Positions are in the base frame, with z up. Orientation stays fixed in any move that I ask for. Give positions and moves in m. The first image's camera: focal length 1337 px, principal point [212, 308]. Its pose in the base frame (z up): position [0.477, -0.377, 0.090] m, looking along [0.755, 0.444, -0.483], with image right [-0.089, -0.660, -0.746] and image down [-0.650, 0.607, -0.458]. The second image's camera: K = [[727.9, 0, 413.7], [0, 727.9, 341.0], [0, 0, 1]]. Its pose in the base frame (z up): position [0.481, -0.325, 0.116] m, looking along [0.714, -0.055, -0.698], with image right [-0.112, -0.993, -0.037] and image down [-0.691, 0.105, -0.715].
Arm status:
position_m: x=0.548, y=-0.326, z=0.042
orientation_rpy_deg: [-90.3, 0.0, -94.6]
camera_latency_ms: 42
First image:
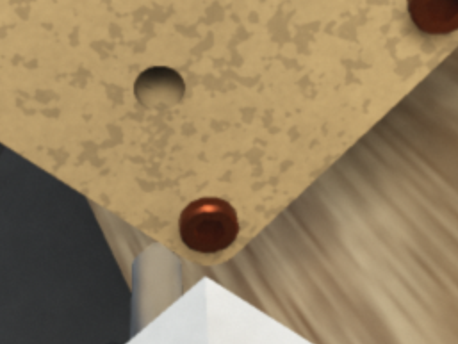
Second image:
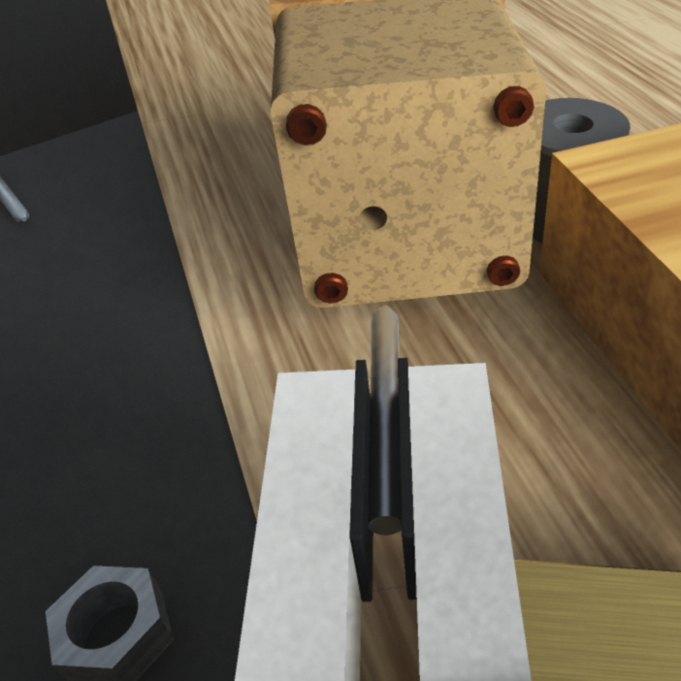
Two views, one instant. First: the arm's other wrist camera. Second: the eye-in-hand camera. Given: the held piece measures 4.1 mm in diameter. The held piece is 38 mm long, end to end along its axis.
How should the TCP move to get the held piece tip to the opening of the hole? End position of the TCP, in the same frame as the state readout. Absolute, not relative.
x=0.576, y=-0.326, z=0.040
